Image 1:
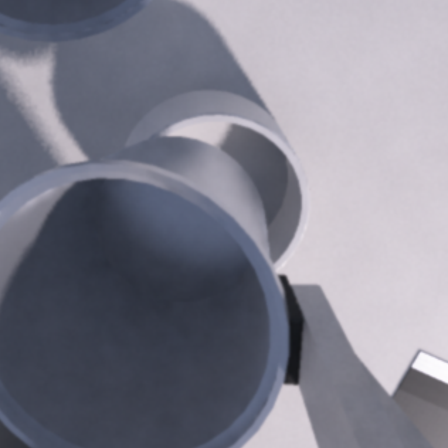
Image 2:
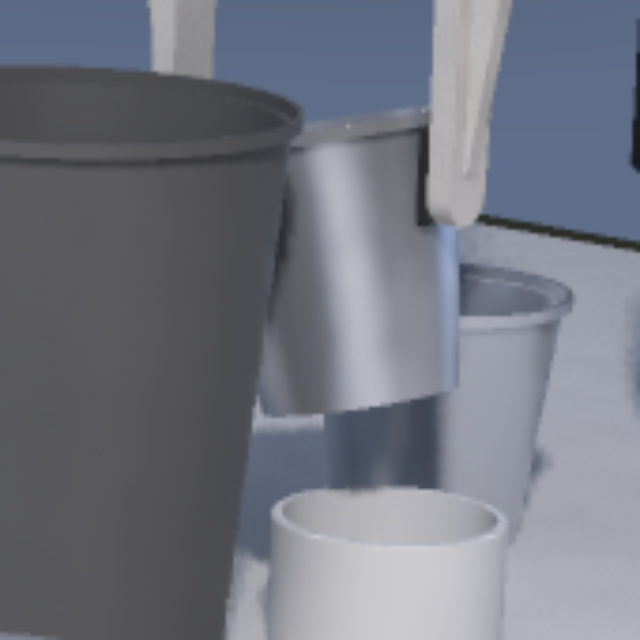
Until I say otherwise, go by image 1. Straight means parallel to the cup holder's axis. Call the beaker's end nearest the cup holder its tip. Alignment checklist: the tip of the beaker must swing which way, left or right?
left
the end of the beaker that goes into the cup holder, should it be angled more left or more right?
left
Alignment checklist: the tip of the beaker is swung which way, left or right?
right
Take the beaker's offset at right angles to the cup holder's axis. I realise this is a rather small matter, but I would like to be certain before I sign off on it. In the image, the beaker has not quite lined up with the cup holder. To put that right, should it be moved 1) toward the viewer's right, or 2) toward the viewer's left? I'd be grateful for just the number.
1
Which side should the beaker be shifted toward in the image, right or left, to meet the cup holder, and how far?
Right, 7 mm
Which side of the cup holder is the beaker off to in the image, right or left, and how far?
Left, 7 mm
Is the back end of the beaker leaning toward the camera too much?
Yes
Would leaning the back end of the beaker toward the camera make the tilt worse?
Yes
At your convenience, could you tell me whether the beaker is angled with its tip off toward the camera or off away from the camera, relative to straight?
Away
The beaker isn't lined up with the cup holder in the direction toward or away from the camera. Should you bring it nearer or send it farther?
Farther
